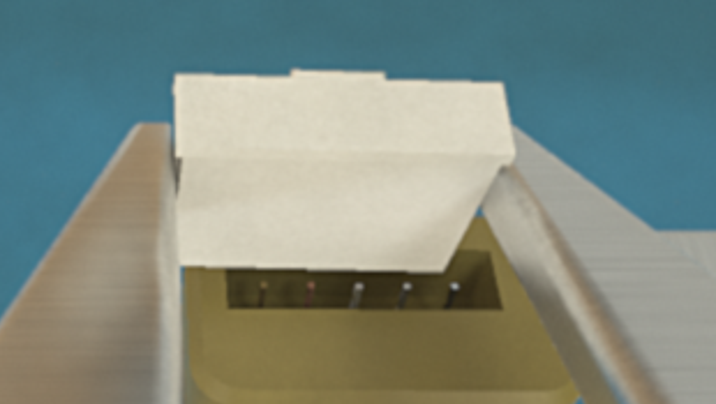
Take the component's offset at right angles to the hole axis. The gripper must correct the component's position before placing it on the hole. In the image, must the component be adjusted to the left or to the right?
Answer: To the right
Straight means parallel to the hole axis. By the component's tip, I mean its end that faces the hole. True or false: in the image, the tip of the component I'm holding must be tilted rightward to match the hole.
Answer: True
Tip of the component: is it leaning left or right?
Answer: Left.
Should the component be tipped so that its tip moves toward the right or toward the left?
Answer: Its tip should move toward the right.
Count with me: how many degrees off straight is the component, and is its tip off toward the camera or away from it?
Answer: 7 degrees, away from the camera.
